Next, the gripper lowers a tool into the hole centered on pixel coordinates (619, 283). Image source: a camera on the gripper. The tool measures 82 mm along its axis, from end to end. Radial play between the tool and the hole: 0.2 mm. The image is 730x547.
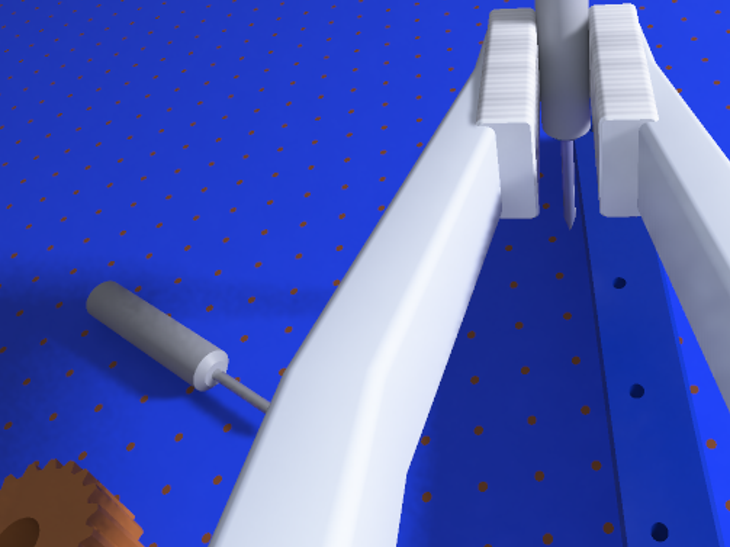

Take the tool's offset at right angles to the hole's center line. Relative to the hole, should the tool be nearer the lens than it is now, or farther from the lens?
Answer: Nearer

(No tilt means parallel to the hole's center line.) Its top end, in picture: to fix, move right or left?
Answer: left

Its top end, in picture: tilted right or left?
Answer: right

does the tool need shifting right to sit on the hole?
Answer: yes

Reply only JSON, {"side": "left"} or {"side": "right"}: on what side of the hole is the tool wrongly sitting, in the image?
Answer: {"side": "left"}

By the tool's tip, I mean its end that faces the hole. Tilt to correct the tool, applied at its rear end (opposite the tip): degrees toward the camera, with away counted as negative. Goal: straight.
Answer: 5°
